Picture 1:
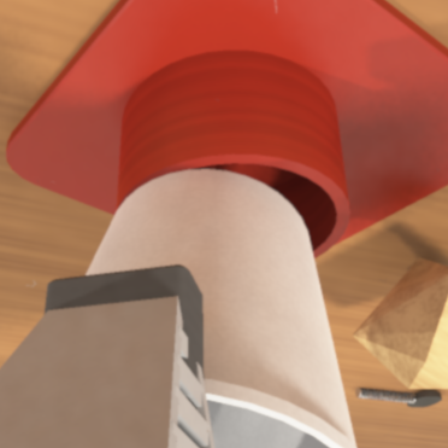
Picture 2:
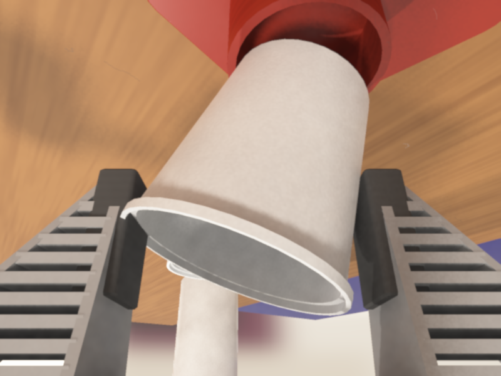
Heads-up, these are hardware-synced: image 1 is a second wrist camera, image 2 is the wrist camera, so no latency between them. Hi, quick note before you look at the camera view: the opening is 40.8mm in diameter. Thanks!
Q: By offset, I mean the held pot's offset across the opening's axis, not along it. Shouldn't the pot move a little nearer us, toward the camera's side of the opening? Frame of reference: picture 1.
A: No

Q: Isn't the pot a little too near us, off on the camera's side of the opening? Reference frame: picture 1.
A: Yes

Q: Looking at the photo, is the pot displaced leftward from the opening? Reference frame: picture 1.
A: Yes

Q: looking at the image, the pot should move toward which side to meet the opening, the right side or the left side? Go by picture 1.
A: the right side

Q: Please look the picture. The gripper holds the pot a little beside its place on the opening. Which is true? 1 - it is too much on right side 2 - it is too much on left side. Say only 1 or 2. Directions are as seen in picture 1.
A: 2

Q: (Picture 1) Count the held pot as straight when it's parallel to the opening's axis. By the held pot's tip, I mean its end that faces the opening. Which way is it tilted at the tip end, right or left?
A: right

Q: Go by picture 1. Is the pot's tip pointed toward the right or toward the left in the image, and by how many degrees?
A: Toward the right, 5°

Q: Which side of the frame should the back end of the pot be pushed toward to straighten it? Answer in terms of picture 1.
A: Right

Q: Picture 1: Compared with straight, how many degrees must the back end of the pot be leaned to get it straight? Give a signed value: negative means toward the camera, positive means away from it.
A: +20°

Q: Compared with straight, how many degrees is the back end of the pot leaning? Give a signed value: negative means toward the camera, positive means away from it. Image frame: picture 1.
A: -20°

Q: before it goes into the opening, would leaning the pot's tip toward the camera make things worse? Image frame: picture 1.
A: no
